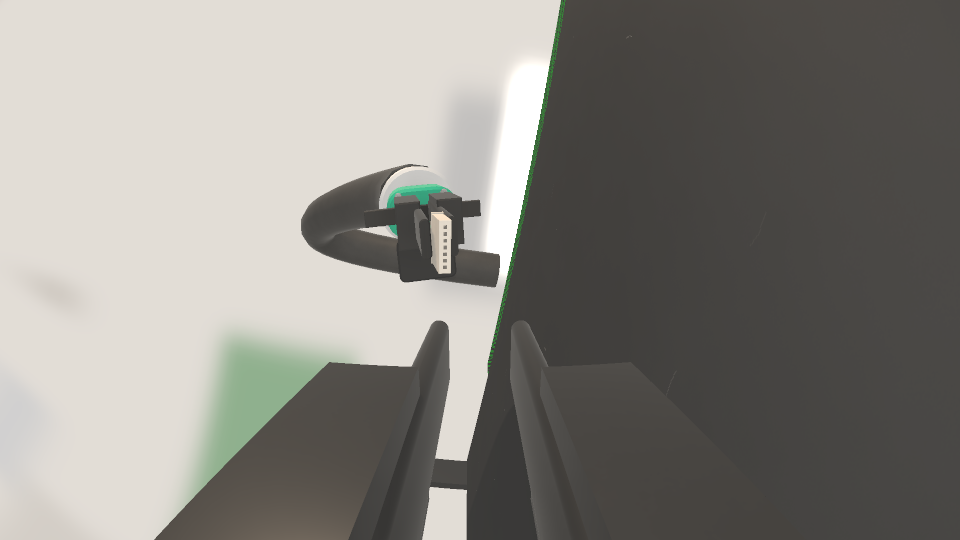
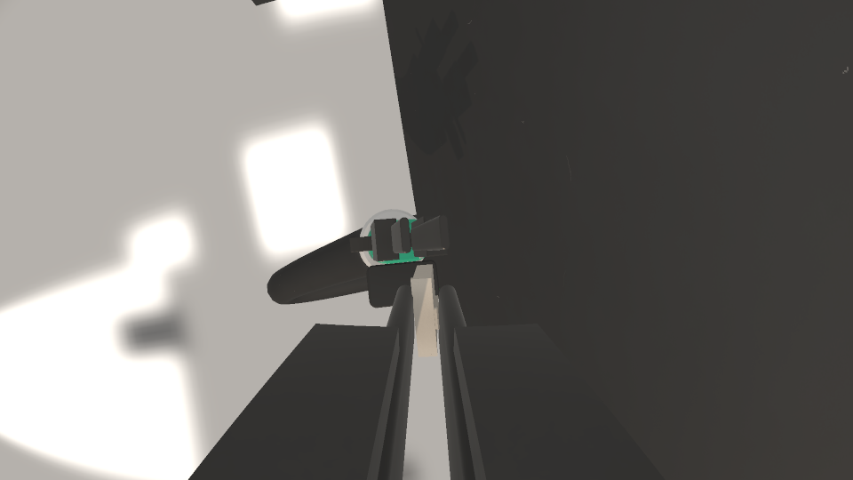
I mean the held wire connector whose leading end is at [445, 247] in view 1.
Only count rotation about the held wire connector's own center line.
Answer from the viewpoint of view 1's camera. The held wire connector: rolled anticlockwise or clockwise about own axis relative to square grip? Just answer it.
Clockwise
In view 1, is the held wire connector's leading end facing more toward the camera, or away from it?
Toward
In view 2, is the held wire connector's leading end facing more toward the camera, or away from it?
Away
